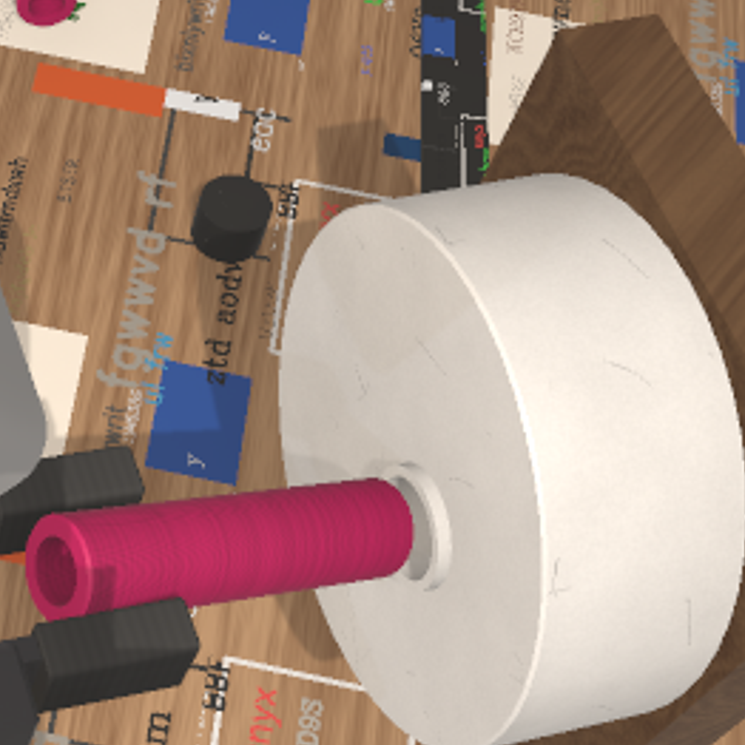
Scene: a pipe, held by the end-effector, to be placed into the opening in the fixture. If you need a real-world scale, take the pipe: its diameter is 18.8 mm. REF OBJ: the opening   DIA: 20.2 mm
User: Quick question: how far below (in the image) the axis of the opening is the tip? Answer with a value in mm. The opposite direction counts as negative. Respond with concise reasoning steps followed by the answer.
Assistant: Tip at (375, 528), opening at (405, 528)
Gap along the axis ≈ 7.7 mm
Pushed straight in, it lands at (413, 520)
Its miss has a component of 6.6 px toward the top of the picture
Scale that way ≈ 5.32 px/mm
Offset = 6.6 / 5.32 = 1.2 mm
Answer: -1.2
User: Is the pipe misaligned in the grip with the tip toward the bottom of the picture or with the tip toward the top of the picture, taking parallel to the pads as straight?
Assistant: Up
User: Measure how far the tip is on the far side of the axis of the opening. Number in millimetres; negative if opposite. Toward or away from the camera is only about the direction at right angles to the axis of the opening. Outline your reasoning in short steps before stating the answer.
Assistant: Tip at (375, 528), opening at (405, 528)
Gap along the axis ≈ 7.7 mm
Pushed straight in, it lands at (413, 520)
Its miss has a component of 9.0 px to the near side
Scale that way ≈ 2.35 px/mm
Offset = 9.0 / 2.35 = 3.8 mm
Answer: -3.8
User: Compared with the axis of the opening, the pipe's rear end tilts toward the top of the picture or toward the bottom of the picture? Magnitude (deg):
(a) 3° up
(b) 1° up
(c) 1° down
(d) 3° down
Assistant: a
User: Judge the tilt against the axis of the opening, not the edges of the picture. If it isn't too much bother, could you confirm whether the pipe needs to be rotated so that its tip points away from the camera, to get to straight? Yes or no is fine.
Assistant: No
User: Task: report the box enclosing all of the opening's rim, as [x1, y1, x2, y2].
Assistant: [380, 476, 432, 580]
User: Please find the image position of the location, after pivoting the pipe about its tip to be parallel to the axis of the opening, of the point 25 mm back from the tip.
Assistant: (249, 553)
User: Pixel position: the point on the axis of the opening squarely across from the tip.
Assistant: (368, 536)
